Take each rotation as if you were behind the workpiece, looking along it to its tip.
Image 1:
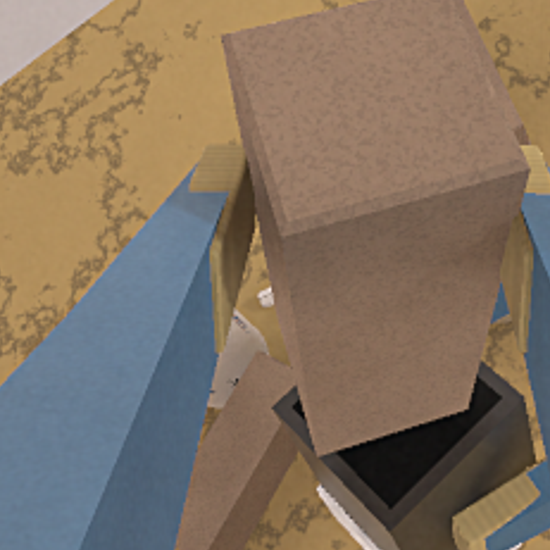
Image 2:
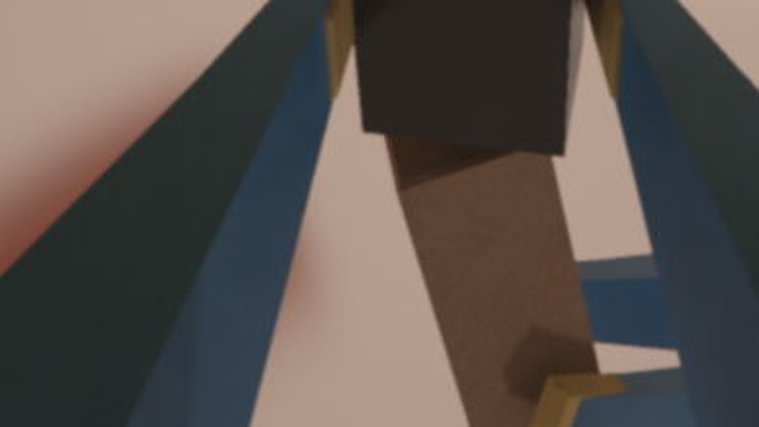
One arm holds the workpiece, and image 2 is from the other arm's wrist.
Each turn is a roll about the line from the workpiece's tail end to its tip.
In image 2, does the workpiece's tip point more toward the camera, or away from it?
Toward
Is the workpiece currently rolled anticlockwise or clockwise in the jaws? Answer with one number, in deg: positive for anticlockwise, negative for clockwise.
+18
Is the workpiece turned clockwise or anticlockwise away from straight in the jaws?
Anticlockwise
